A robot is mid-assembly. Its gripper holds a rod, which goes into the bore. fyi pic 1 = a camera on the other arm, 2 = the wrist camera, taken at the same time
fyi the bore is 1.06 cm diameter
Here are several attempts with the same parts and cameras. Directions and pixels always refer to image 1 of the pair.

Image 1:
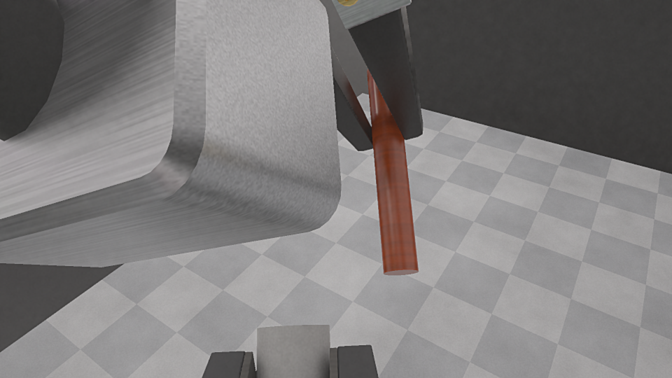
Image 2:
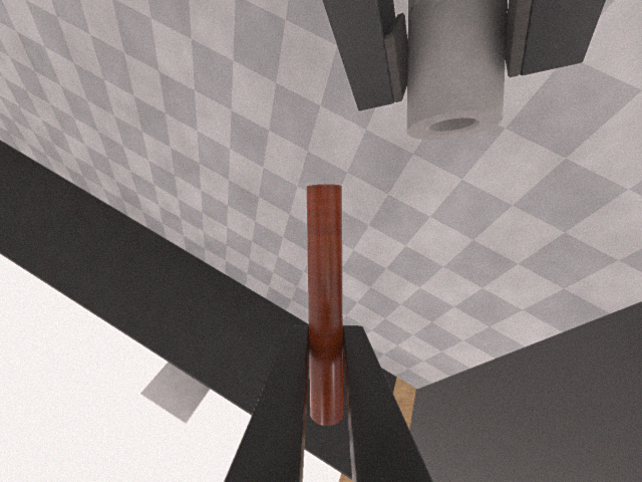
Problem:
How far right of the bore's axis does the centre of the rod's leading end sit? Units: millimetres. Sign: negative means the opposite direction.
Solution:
32

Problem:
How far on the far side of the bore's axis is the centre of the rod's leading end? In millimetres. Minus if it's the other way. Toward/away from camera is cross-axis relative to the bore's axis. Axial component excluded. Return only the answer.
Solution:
-7

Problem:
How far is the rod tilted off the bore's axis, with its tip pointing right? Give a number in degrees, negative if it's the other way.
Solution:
0
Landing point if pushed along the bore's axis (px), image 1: (405, 320)

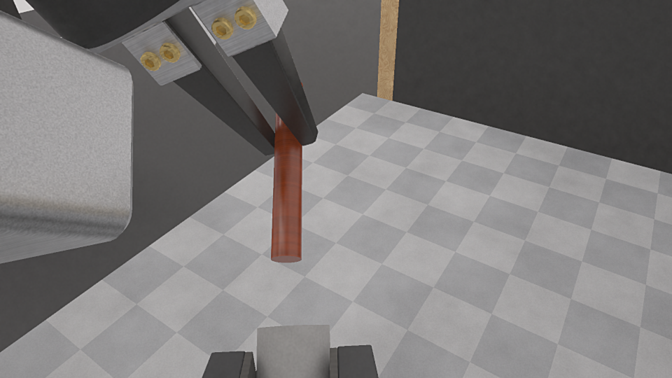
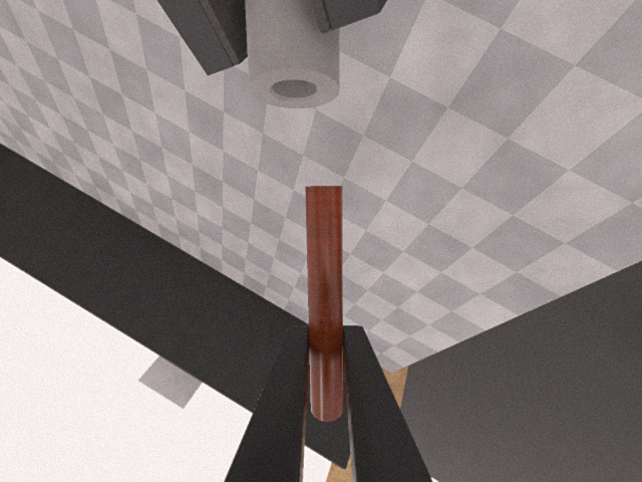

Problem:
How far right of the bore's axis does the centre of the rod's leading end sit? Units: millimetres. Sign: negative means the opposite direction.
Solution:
-2

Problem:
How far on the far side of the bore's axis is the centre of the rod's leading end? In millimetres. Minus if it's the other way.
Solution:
9

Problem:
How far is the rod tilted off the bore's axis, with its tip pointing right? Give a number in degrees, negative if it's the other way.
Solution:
-2
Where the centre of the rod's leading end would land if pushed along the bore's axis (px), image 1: (286, 328)
